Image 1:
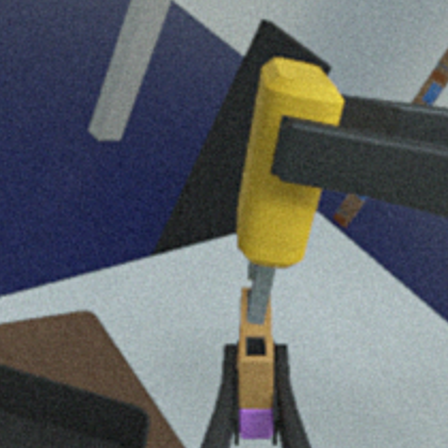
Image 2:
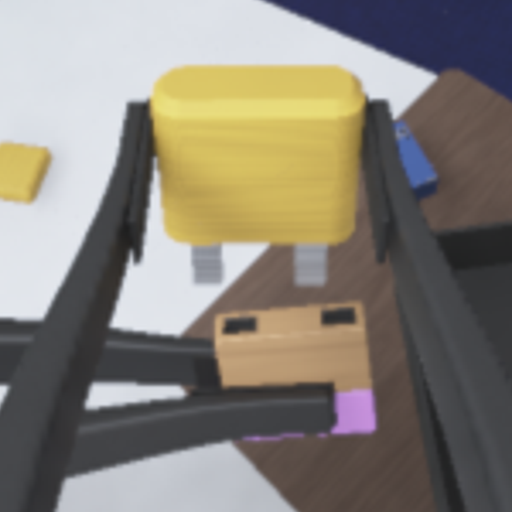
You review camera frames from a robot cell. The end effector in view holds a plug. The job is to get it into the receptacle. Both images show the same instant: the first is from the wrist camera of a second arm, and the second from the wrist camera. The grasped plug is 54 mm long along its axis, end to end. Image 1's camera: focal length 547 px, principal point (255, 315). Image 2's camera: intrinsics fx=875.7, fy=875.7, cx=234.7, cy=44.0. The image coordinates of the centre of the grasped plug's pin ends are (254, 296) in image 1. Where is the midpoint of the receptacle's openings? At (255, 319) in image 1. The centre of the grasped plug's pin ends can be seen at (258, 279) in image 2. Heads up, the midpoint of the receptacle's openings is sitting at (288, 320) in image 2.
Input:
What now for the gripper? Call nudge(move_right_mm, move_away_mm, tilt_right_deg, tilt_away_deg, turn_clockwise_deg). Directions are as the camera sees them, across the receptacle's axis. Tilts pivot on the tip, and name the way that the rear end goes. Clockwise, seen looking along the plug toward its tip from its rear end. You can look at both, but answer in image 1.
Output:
nudge(0.4, 5.2, -10, -7, 0)
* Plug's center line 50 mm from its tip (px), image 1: (297, 90)
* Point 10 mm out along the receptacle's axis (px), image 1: (255, 290)
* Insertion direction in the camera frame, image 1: [0.00, 0.79, 0.61]
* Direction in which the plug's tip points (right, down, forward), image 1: [-0.18, 0.85, 0.50]
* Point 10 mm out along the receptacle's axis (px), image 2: (283, 284)
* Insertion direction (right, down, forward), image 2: [0.14, 0.90, 0.40]
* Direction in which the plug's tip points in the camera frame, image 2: [0.02, 0.82, 0.57]
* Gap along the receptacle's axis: 12 mm
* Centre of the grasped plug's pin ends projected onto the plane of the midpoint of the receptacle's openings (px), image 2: (265, 321)
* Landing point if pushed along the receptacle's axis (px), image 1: (254, 331)
